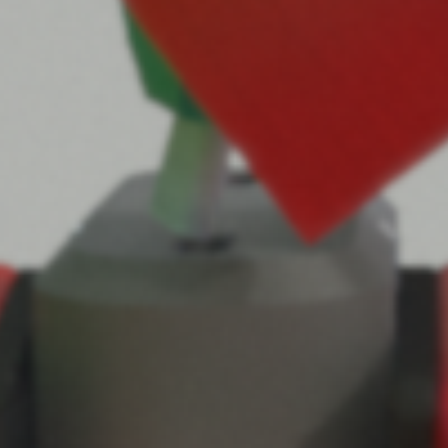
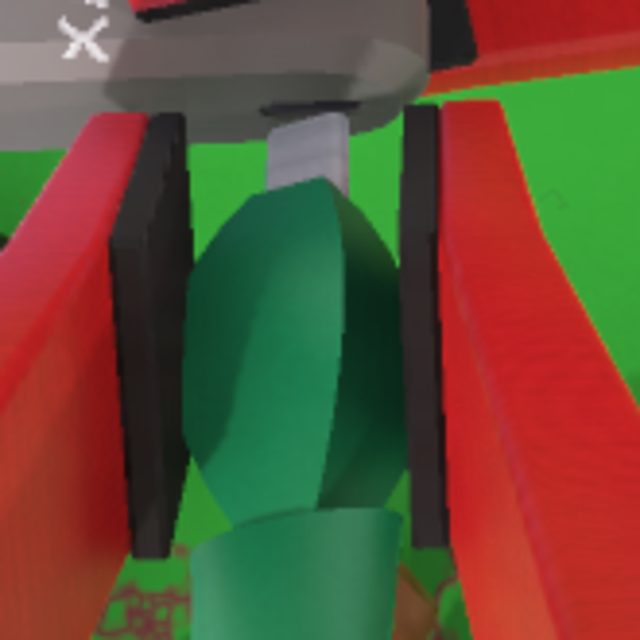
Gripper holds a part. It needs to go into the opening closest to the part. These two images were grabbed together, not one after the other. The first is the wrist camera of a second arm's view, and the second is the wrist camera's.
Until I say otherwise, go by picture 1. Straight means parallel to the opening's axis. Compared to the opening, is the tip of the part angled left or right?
Left.
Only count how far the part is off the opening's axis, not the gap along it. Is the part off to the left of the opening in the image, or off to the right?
It's off to the left.
